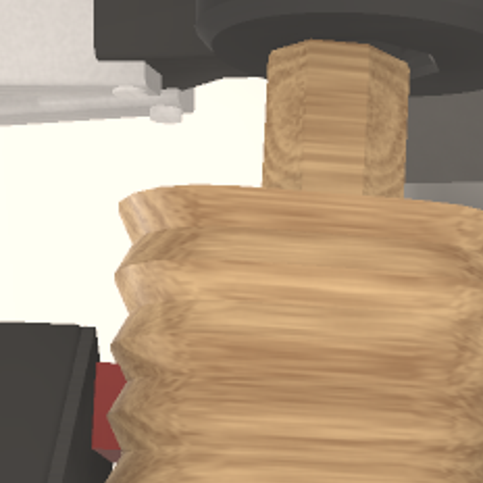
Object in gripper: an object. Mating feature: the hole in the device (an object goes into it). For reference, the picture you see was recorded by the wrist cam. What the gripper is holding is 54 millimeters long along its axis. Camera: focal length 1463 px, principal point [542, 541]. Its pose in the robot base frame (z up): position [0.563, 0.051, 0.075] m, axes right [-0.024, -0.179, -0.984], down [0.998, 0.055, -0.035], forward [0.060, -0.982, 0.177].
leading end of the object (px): [339, 67]
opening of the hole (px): [360, 61]
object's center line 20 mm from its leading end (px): [331, 238]
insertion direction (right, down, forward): [0.03, -1.00, -0.06]
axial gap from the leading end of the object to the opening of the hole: 1.1 mm
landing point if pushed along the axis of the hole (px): [340, 57]
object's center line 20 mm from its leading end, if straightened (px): [336, 243]
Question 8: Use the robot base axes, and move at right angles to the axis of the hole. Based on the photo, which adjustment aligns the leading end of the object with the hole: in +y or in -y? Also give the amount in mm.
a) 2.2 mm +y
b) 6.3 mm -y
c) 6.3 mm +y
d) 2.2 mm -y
d
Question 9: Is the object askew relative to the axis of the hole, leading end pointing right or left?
right
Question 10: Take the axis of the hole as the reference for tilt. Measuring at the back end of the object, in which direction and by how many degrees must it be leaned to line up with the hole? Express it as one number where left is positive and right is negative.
-1.6°
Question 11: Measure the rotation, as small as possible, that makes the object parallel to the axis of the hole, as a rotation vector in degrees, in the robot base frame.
[0, -1, -7]
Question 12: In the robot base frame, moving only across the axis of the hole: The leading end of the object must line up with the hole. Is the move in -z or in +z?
-z
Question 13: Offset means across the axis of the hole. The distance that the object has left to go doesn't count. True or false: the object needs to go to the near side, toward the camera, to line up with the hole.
False
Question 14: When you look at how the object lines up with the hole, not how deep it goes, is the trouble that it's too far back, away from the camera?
No
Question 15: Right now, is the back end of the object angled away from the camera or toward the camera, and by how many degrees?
Toward the camera, 6.8 degrees
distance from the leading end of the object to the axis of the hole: 2.8 mm
